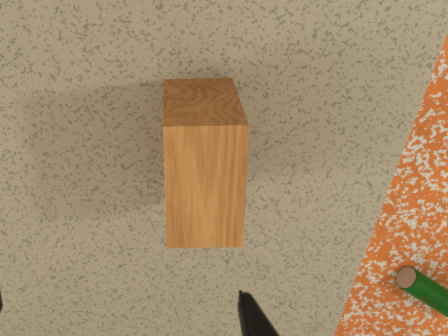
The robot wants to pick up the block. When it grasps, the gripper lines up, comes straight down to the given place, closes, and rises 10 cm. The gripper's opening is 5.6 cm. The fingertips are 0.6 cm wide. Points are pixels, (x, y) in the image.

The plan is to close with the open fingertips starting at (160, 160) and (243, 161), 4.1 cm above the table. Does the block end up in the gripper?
Yes.
